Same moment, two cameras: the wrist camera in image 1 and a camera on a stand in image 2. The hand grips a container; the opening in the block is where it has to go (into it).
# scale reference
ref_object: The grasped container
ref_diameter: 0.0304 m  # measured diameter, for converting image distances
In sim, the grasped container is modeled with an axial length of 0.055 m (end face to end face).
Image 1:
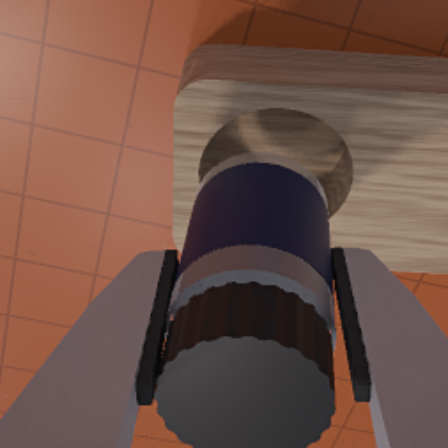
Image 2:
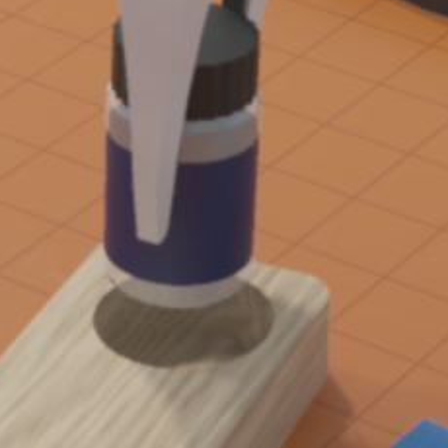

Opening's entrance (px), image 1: (276, 176)
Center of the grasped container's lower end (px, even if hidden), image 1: (261, 204)
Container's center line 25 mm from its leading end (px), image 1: (255, 276)
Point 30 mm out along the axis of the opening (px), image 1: (279, 260)
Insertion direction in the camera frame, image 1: [0.00, -0.49, 0.87]
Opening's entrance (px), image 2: (183, 317)
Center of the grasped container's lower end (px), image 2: (177, 274)
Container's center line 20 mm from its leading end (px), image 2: (180, 188)
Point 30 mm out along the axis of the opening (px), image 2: (181, 192)
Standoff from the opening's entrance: 7.8 mm
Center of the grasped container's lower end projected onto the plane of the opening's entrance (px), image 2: (178, 305)
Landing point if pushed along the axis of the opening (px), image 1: (261, 184)
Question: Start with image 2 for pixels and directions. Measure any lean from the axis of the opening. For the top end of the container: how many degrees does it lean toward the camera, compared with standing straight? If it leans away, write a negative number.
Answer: -2.0°
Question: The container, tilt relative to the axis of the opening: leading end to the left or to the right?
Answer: Left
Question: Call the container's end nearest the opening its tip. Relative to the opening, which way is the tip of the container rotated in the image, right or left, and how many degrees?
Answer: Left, 3.0 degrees
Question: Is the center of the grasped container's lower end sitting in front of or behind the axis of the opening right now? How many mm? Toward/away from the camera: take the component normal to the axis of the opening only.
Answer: 4.2 mm behind
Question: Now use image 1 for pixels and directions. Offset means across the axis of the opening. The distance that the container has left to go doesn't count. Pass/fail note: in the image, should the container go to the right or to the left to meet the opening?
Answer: To the right
